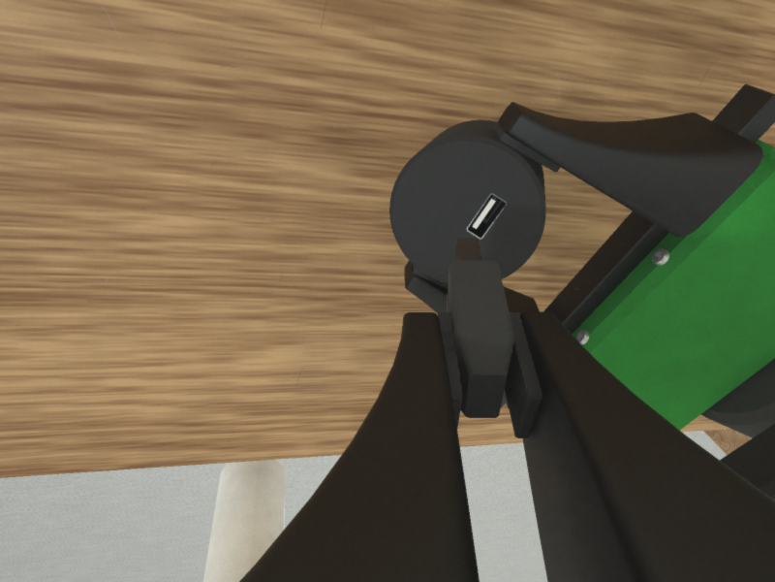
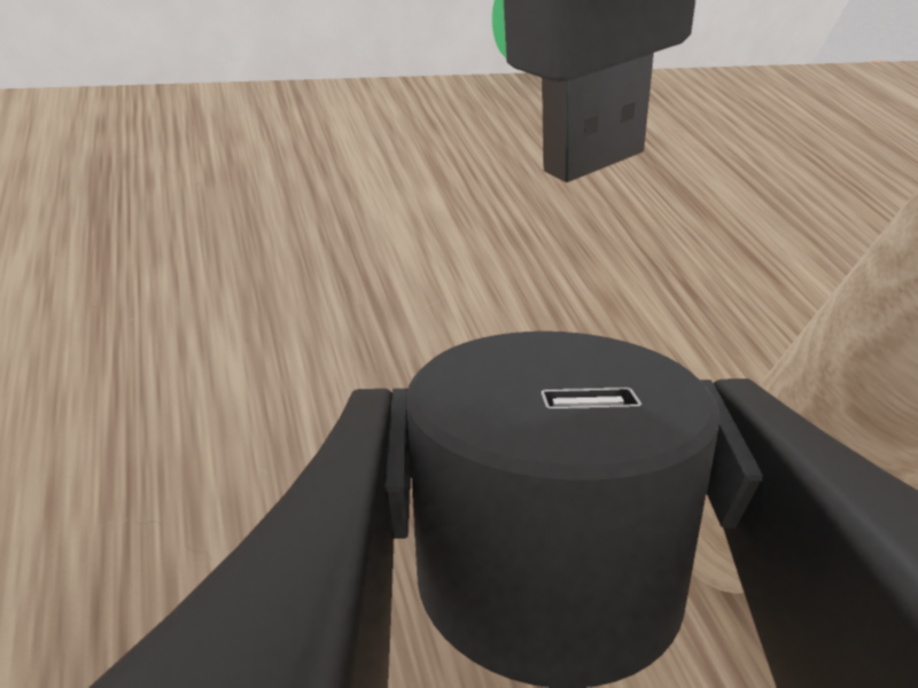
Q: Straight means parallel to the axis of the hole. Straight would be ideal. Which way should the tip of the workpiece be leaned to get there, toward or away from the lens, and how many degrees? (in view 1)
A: Away from the lens, 11°

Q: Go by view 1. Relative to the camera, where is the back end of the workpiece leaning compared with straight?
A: Away from the camera

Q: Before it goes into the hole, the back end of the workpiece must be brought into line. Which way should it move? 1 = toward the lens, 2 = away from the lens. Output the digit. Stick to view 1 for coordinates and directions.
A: 1

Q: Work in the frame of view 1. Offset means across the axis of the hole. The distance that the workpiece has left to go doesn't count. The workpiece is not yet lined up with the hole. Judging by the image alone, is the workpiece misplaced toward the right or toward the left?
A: Toward the left

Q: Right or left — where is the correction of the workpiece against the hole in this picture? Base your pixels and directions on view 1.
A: Right

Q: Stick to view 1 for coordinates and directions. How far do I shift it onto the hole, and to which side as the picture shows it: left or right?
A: 1.6 mm to the right

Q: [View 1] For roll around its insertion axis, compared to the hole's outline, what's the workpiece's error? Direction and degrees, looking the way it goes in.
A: Counterclockwise 28°

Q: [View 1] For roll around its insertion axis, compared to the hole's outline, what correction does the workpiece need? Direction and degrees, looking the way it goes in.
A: Clockwise 28°

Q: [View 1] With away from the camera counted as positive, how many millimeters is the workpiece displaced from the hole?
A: 1.0 mm

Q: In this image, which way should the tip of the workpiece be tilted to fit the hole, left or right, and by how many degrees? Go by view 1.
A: Right, 16 degrees

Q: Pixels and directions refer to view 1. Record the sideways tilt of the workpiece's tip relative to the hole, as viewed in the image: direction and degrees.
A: Left, 16°

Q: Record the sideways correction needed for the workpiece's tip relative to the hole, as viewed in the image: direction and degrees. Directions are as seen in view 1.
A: Right, 16°
